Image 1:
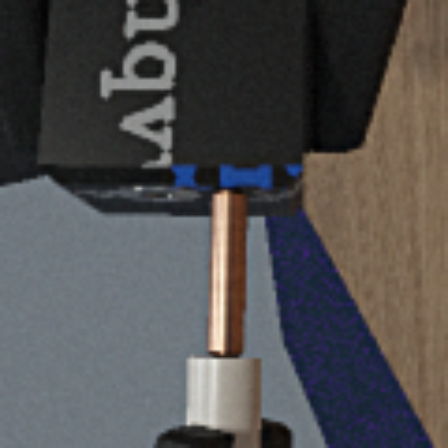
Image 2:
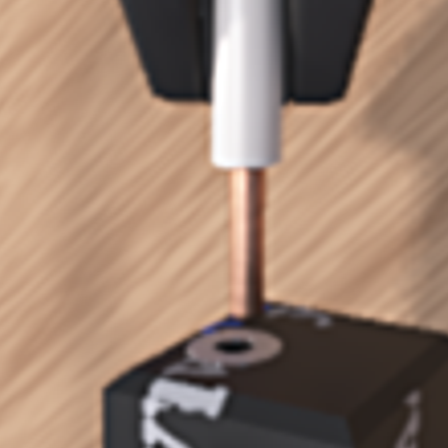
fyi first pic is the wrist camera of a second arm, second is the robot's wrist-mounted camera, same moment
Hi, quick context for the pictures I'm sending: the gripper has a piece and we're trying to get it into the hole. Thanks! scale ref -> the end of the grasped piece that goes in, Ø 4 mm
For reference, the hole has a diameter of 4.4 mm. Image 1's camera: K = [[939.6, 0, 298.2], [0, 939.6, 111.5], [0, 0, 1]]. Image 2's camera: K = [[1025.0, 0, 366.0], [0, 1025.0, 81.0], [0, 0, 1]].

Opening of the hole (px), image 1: [157, 194]
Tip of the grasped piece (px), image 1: [230, 190]
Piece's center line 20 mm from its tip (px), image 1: [225, 377]
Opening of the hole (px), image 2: [234, 346]
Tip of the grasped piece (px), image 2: [247, 315]
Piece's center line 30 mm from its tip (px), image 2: [249, 55]
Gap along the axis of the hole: 0.1 mm
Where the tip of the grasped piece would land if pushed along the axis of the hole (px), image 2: [247, 316]
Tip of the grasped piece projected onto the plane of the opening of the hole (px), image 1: [230, 189]
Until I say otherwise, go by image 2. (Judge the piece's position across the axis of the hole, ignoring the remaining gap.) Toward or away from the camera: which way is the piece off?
Away from the camera
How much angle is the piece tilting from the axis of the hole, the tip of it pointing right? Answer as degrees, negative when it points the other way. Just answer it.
0
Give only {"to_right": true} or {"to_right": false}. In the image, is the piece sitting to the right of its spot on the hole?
{"to_right": true}
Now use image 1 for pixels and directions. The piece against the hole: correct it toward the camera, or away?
away
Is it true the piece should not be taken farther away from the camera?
No
